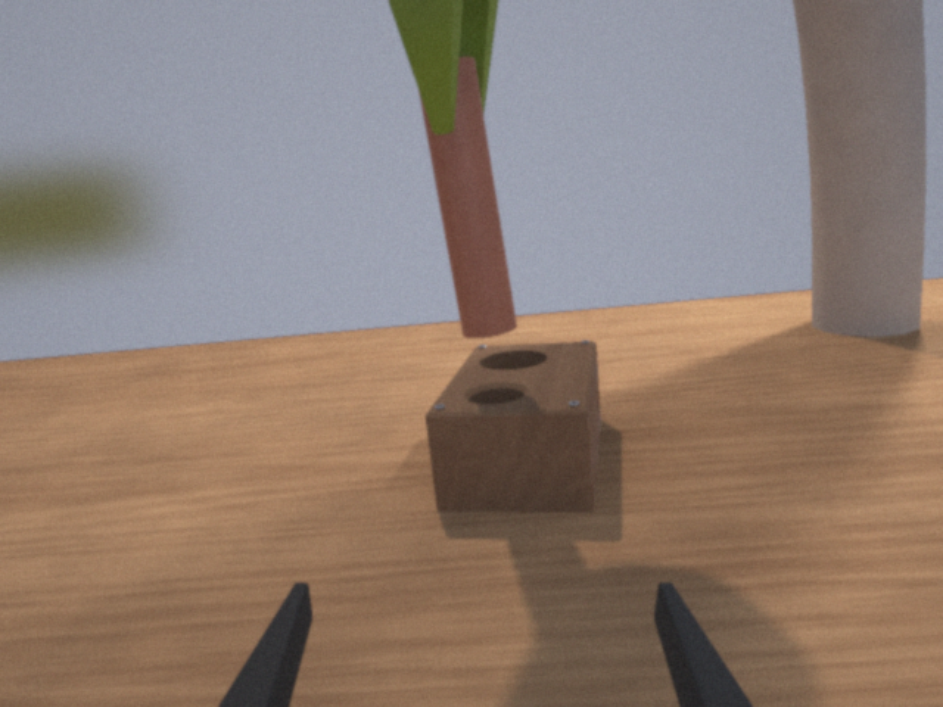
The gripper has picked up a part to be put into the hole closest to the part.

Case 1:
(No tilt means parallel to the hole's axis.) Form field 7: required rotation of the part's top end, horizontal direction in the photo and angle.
Right, 4.1°
